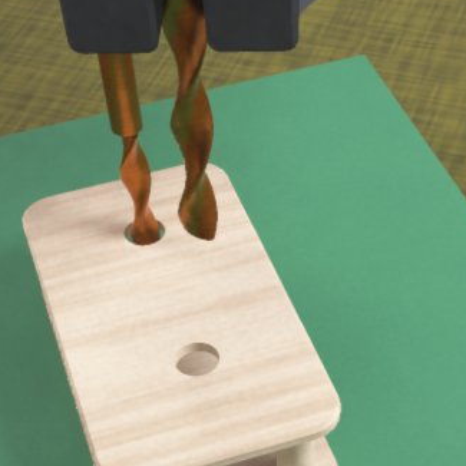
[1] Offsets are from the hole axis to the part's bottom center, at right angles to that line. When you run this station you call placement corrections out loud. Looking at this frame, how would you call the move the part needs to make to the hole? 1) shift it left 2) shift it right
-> 1
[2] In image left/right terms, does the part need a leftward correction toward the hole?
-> Yes
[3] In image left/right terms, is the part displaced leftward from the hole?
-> No
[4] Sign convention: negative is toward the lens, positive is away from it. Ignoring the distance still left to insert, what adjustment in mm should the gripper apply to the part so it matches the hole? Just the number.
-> 5.7
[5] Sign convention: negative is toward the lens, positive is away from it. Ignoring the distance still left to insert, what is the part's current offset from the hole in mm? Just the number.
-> -5.7
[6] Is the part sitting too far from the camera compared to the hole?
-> No
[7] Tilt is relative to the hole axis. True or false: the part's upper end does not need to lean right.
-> true
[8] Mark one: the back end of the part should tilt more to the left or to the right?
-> left
